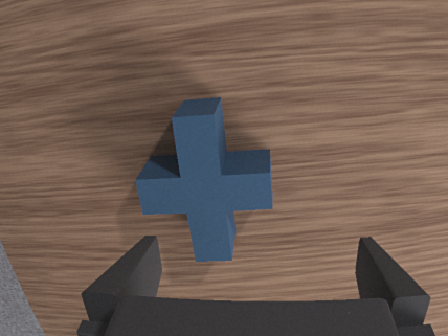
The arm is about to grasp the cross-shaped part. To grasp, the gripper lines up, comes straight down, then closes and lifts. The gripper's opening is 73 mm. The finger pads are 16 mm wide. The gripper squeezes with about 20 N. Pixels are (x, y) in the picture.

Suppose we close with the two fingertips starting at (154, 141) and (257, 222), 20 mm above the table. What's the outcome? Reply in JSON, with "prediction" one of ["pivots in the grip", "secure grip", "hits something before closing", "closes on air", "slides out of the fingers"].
{"prediction": "secure grip"}
